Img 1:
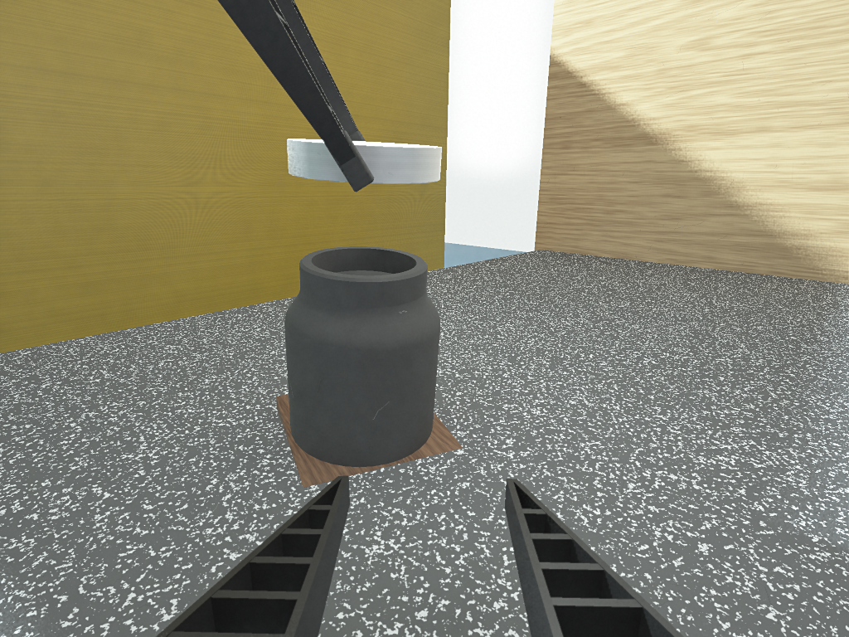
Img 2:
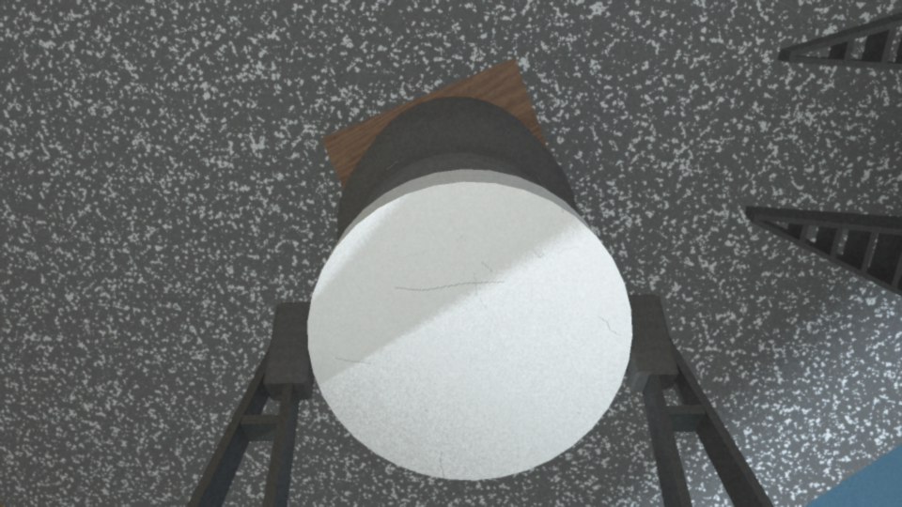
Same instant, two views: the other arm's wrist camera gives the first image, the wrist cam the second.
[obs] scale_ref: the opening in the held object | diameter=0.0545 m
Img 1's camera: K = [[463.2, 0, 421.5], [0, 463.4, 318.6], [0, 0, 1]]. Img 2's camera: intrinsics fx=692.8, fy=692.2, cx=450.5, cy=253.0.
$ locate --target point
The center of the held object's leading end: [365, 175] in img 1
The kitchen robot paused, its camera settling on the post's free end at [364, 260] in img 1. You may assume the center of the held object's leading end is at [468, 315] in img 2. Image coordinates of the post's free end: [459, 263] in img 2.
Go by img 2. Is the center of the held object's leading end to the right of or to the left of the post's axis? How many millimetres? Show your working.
Leading end at [468, 315], post at [459, 263]
Gap along the axis ≈ 34.7 mm
Pushed straight on, it lands at [464, 262]
Its miss has a component of 5.2 px to the right
Scale that way ≈ 4.07 px/mm
Offset = 5.2 / 4.07 = 1.3 mm
Final answer: 1.3 mm right

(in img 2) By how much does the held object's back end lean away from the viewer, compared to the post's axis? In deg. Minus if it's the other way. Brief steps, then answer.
Leading end at [468, 315]
10 mm back along its center line: [469, 336]
If it were straight, that would be at [469, 336]
The difference has a component of 0.2 px away from the viewer
At about 5.0 px/mm, that's 0.2 / 5.0 = 0.0 mm
Its back end leans asin(0.0 / 10) = 0° that way
Final answer: 0

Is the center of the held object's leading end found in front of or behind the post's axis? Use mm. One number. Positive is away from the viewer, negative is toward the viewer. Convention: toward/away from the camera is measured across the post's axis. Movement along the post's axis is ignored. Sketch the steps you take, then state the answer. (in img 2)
Img 2: leading end at [468, 315], post at [459, 263]
Img 1: leading end at [365, 175], post at [364, 260]
Let g be the gap along the axis, d the offset away from img 2's camera, and s the offset to the right in img 2
s ≈ 1.3 mm
In img 2 it looks 10.5 mm out along the axis: 0.31 g + 0.95 d - 0.01 s = 10.5
In img 1 it looks 33.2 mm out along the axis: 0.97 g - 0.26 s = 33.2
Solving: g = 34.6 mm, d = -0.2 mm
Final answer: -0.2

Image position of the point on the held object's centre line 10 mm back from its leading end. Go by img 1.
[366, 148]

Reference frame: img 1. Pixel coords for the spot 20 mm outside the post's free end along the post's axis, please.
[365, 212]

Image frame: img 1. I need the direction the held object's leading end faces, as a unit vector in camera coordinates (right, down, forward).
[-0.05, 0.93, 0.37]

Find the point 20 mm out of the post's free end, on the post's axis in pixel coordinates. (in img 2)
[460, 291]

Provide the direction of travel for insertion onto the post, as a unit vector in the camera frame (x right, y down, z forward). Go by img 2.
[0.00, -0.29, 0.96]

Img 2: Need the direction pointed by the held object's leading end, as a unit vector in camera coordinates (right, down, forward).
[0.00, -0.30, 0.95]

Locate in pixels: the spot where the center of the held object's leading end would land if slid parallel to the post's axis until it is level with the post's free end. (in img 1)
[364, 261]
